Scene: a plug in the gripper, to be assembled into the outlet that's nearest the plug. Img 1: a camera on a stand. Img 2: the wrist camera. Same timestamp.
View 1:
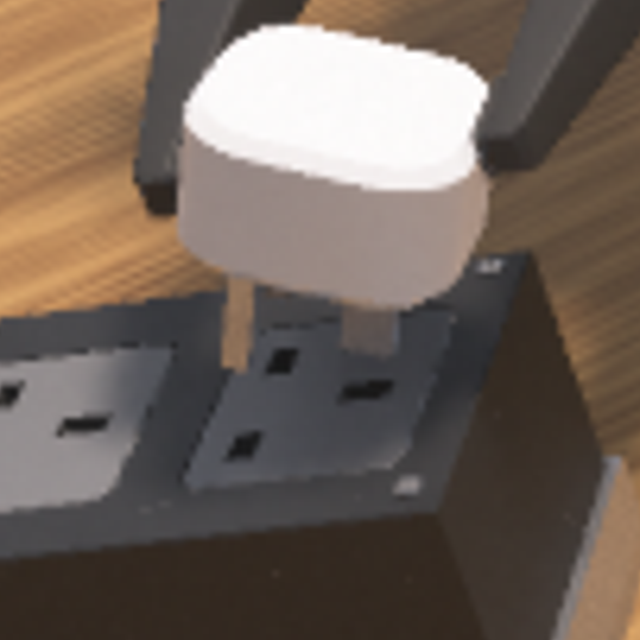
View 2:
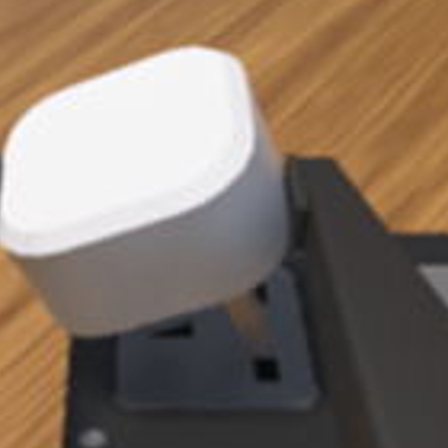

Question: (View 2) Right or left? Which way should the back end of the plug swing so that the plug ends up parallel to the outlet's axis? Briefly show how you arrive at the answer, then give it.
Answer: Tip at (205, 312)
30 mm back along its center line: (143, 193)
If it were straight, that would be at (214, 171)
The difference has a component of 69.0 px left
At about 6.11 px/mm, that's 69.0 / 6.11 = 11.3 mm
Its back end leans asin(11.3 / 30) = 22° that way, so its tip points right
So: right
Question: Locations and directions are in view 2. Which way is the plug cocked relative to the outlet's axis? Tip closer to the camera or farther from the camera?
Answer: farther
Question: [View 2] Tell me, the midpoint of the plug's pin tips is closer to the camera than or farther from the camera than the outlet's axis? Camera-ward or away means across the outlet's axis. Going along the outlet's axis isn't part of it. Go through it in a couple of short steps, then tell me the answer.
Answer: View 2: tip at (205, 312), outlet at (210, 329)
View 1: tip at (320, 339), outlet at (320, 396)
Let g be the gap along the axis, d the offset away from view 2's camera, and s the offset to the right in view 2
s ≈ -1.1 mm
In view 2 it looks 3.1 mm out along the axis: 0.76 g + 0.65 d = 3.1
In view 1 it looks 8.1 mm out along the axis: 0.86 g - 0.44 d + 0.27 s = 8.1
Solving: g = 7.6 mm, d = -4.2 mm
So: closer
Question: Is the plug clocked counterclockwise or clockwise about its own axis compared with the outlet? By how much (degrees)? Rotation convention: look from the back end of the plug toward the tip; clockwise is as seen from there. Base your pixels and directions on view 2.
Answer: clockwise, 1°
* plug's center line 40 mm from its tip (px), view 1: (345, 110)
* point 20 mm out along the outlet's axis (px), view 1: (278, 289)
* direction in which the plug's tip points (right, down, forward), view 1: [-0.17, 0.82, 0.54]
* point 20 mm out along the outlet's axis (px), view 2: (216, 244)
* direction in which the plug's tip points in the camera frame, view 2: [0.39, 0.66, 0.64]
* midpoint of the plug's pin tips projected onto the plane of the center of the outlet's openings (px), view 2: (203, 343)
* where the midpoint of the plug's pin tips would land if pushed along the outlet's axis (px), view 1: (336, 379)
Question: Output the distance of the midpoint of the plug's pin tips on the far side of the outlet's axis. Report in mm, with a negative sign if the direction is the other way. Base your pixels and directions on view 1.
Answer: +3.0
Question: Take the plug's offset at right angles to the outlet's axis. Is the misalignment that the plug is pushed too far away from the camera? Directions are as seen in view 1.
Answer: Yes
